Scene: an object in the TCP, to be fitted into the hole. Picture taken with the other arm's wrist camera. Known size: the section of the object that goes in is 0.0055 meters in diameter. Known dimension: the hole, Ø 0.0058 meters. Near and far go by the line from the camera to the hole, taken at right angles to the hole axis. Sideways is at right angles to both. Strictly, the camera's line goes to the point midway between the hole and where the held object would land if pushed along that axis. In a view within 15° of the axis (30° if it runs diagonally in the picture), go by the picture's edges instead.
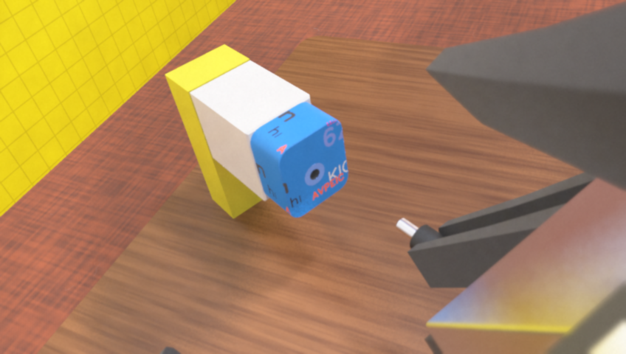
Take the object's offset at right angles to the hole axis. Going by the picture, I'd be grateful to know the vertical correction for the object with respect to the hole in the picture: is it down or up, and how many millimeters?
Down, 4.0 mm

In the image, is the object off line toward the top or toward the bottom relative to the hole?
Toward the top

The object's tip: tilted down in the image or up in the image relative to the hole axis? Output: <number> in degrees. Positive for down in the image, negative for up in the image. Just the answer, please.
0

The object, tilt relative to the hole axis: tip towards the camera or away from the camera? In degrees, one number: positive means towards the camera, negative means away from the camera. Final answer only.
0

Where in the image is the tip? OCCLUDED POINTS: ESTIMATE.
[399, 222]

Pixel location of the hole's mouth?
[314, 174]

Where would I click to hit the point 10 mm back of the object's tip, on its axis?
[417, 235]

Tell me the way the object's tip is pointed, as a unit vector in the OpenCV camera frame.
[-0.63, -0.46, 0.63]

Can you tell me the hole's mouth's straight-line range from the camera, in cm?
25.3 cm

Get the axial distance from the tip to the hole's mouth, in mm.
50.2 mm

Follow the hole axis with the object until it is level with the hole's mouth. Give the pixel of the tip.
[320, 167]

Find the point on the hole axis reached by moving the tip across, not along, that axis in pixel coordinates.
[392, 230]
